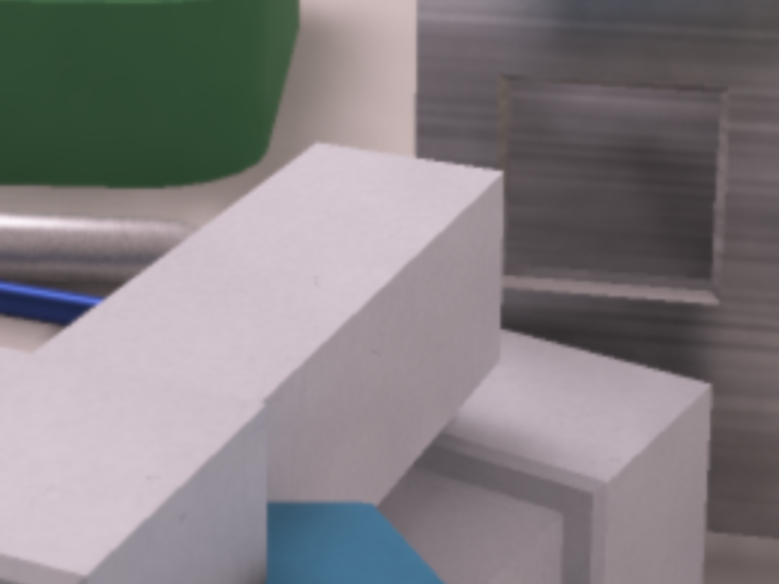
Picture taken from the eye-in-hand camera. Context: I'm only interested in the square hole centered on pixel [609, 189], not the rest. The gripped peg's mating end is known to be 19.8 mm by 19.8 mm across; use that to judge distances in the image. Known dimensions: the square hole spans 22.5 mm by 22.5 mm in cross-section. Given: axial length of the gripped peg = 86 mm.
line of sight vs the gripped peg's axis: 31°
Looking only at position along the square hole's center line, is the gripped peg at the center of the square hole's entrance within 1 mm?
no
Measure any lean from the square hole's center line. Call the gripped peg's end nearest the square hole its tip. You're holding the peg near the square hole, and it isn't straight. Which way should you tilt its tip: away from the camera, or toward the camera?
away
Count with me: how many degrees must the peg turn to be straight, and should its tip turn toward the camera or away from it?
3 degrees, away from the camera.
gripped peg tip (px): [407, 250]
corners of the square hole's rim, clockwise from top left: [507, 83], [720, 96], [711, 295], [502, 278]
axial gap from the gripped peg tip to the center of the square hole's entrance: 22 mm
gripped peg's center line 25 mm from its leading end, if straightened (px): [366, 357]
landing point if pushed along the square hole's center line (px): [436, 175]
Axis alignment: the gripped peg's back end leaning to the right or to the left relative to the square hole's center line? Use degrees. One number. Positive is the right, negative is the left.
-13
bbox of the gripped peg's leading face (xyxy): [317, 142, 504, 361]
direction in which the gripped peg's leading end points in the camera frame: [0.43, -0.21, 0.88]
